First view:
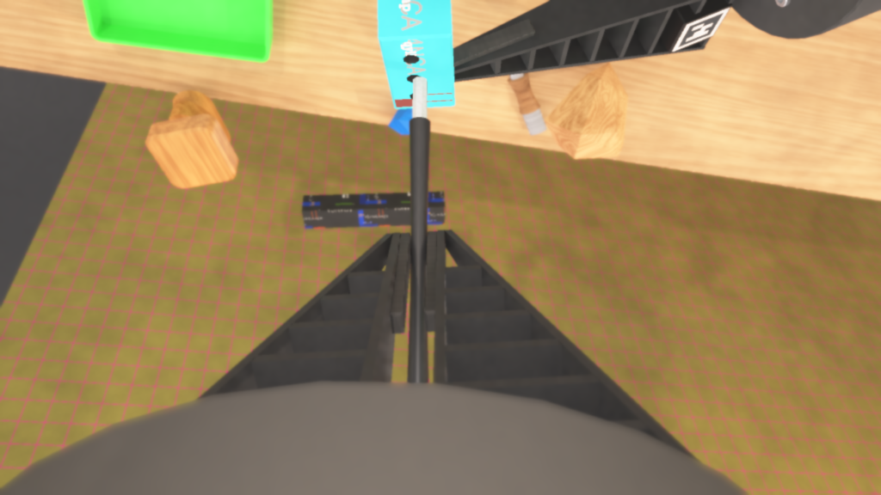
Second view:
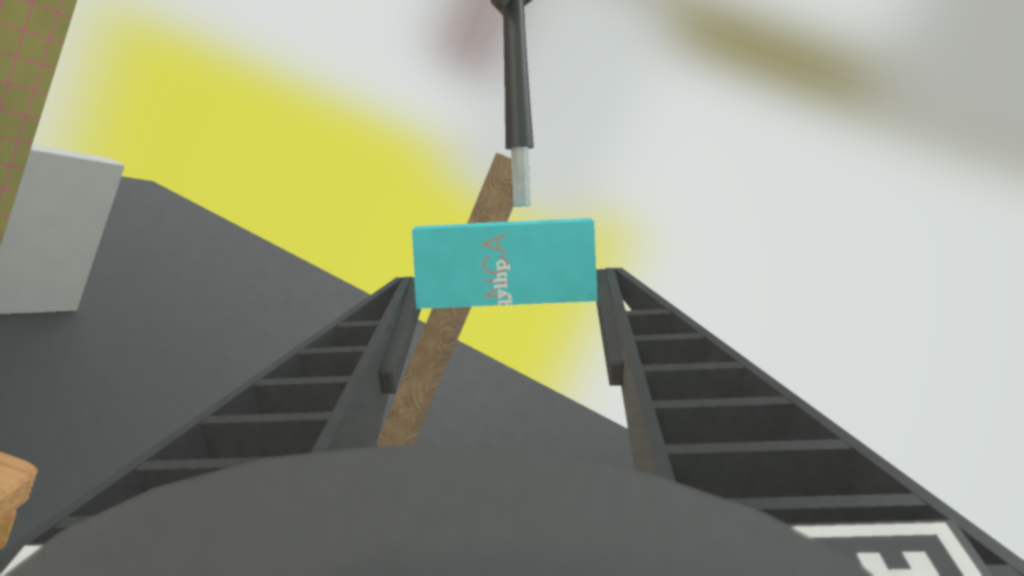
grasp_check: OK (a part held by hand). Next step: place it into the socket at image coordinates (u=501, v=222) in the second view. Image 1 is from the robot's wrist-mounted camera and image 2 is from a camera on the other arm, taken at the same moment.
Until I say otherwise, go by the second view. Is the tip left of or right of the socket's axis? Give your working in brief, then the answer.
Tip at (522, 206), socket at (501, 222)
Gap along the axis ≈ 3.1 mm
Pushed straight in, it lands at (522, 221)
Its miss has a component of 21.4 px right
Scale that way ≈ 4.92 px/mm
Offset = 21.4 / 4.92 = 4.3 mm
=> right
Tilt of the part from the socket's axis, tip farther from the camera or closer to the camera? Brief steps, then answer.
Tip at (522, 206)
30 mm back along its center line: (515, 55)
If it were straight, that would be at (515, 54)
The difference has a component of 1.0 px farther from the camera
At about 1.17 px/mm, that's 1.0 / 1.17 = 0.9 mm
Its back end leans asin(0.9 / 30) = 2° that way, so its tip points closer to the camera
=> closer
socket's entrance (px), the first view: (414, 78)
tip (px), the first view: (420, 80)
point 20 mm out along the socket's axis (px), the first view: (415, 149)
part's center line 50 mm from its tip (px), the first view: (418, 273)
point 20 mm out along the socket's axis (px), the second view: (496, 123)
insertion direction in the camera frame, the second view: [0.05, 1.00, 0.08]
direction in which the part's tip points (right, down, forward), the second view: [0.05, 1.00, 0.05]
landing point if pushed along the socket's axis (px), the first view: (419, 69)
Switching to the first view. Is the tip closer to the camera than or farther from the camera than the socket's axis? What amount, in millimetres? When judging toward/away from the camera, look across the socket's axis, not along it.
closer, 4.6 mm
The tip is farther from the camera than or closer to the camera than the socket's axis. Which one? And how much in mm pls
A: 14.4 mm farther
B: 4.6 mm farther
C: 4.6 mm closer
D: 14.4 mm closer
C
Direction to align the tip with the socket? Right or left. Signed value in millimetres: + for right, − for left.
-1.5
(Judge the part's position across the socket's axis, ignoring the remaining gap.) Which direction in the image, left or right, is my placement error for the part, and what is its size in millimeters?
Right, 1.5 mm
